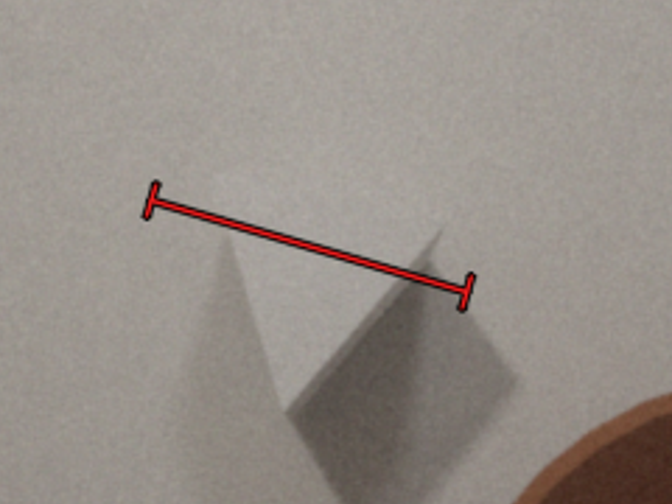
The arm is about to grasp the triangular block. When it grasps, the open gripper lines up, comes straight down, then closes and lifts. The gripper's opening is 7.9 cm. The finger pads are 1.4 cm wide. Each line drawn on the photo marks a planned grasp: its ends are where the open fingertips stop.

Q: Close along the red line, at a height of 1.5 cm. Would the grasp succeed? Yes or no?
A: Yes
